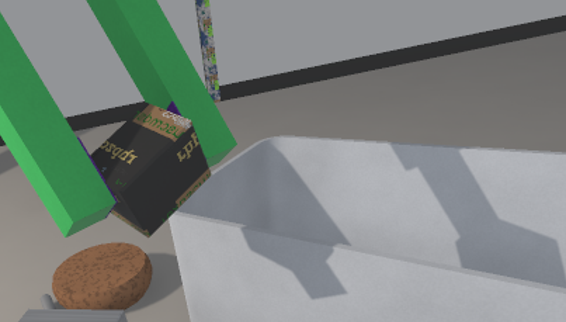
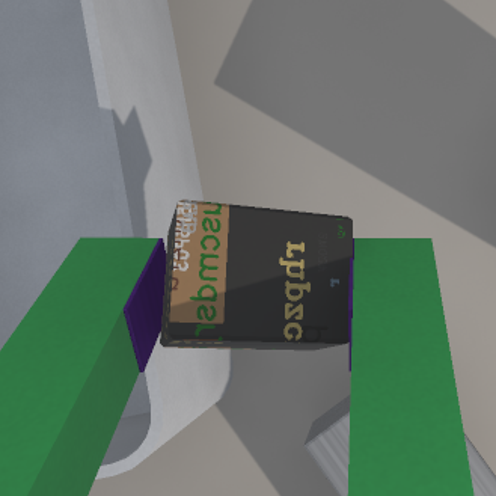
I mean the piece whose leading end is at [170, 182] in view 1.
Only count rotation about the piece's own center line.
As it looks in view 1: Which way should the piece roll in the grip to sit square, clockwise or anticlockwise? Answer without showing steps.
Clockwise
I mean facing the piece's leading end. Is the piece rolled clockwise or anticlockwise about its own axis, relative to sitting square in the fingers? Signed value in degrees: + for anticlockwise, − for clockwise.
21
